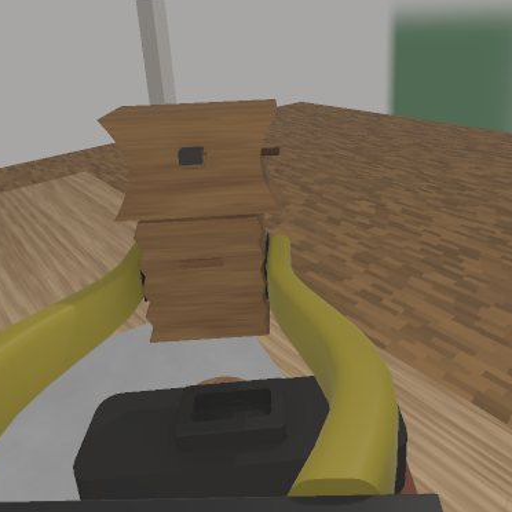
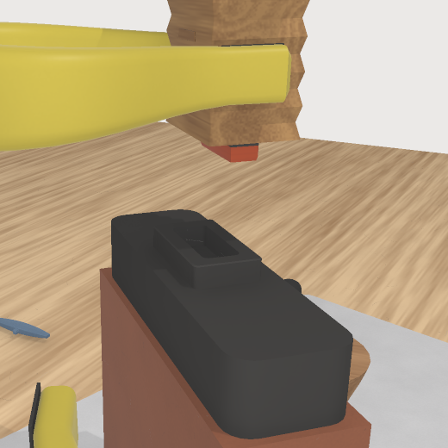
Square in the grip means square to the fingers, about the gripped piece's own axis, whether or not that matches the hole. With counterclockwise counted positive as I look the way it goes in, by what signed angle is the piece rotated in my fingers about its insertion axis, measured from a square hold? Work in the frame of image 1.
3.1°

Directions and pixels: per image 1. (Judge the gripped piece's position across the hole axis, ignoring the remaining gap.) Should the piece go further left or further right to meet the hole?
right

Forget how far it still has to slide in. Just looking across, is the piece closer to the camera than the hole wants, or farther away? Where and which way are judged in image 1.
farther away

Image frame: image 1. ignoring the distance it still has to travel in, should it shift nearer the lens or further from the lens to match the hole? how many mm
nearer the lens, 9.6 mm
